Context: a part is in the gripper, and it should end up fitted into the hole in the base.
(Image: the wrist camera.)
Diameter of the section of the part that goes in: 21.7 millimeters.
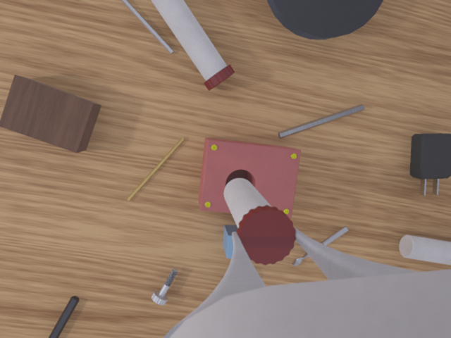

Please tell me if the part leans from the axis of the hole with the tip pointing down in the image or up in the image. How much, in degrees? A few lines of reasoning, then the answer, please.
Tip at (238,192)
50 mm back along its center line: (251,213)
If it were straight, that would be at (251,209)
The difference has a component of 3.6 px down in the image
At about 1.71 px/mm, that's 3.6 / 1.71 = 2.1 mm
Its rear end leans asin(2.1 / 50) = 2° that way, so its tip points up in the image
So: Up, 2 deg

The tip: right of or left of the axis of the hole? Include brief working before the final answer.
Tip at (238,192), hole at (240,184)
Gap along the axis ≈ 33.3 mm
Pushed straight in, it lands at (232,184)
Its miss has a component of 7.7 px left
Scale that way ≈ 1.24 px/mm
Offset = 7.7 / 1.24 = 6.2 mm
So: Left
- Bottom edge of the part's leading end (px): (238,206)
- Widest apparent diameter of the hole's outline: 30 px
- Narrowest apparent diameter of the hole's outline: 29 px
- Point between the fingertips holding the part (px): (263,232)
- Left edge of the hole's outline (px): (225,184)
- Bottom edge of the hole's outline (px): (240,199)
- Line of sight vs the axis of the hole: 13 deg
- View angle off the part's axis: 16 deg
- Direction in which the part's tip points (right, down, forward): [-0.11, -0.17, 0.98]
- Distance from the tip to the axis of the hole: 6.2 mm
